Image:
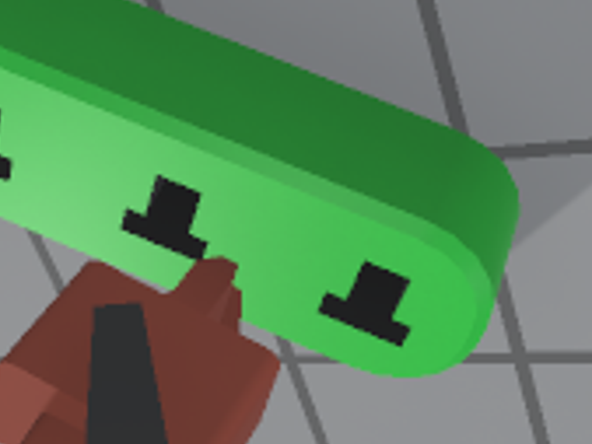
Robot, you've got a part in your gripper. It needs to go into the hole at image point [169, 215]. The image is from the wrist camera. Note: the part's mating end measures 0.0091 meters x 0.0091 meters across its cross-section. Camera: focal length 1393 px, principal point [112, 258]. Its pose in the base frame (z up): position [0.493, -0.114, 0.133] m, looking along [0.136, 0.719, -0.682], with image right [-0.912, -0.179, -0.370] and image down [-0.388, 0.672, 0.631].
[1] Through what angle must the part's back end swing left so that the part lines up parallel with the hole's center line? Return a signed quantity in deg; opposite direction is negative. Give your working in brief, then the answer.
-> Tip at [225, 274]
10 mm back along its center line: [182, 331]
If it were straight, that would be at [194, 337]
The difference has a component of 13.4 px left
At about 9.98 px/mm, that's 13.4 / 9.98 = 1.3 mm
Its back end leans asin(1.3 / 10) = 7° that way, so its tip points right
Final answer: -7
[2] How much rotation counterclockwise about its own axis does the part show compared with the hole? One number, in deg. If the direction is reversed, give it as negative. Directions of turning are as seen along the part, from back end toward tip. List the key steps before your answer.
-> Across its tip, its midline runs from [207, 264] to [244, 283]
Matched to the hole, that would run from [207, 264] to [243, 283]
So it's rolled about 2° counterclockwise
Final answer: +2
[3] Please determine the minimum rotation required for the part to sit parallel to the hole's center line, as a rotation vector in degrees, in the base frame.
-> [0, -8, 0]
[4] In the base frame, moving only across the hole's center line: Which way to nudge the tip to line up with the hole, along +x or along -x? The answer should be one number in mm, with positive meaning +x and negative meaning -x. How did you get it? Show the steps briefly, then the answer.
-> Move right ≈ -8.4 mm, along [-0.99, 0.12, 0.00]
Move to the far side ≈ 7.5 mm, along [0.12, 0.99, 0.00]
x: -8.4 × -0.99 + 7.5 × 0.12 = 9.2 mm
Final answer: +9.2
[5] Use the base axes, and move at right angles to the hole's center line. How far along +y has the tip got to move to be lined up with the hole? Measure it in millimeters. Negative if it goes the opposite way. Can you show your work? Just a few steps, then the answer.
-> Move right ≈ -8.4 mm, along [-0.99, 0.12, 0.00]
Move to the far side ≈ 7.5 mm, along [0.12, 0.99, 0.00]
y: -8.4 × 0.12 + 7.5 × 0.99 = 6.4 mm
Final answer: +6.4
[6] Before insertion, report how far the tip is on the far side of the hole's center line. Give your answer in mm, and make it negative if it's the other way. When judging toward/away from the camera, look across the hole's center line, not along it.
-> -7.5
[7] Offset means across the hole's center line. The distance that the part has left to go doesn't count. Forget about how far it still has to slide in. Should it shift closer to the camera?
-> No
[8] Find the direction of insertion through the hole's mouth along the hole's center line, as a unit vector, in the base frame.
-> [0.00, 0.00, -1.00]
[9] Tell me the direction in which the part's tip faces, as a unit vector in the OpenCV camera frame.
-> [0.49, -0.58, 0.65]
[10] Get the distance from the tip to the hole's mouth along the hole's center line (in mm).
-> 11.6
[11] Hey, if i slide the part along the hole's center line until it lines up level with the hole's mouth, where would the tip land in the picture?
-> [258, 207]
